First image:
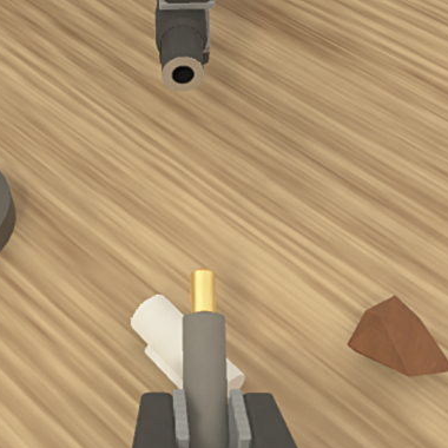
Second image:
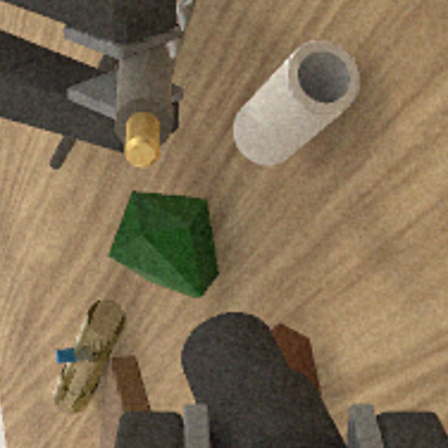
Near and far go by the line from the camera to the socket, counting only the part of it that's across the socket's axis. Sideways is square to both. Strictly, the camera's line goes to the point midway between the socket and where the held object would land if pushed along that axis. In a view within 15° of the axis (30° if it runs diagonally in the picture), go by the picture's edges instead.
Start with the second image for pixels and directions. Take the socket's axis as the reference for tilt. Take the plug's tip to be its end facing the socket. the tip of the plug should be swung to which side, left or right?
right

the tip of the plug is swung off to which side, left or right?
left

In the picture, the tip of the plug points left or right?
left

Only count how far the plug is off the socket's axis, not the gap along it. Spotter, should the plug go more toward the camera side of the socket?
Yes

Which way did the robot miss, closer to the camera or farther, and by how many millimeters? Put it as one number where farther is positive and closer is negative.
+2.9 mm

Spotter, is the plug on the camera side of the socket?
No
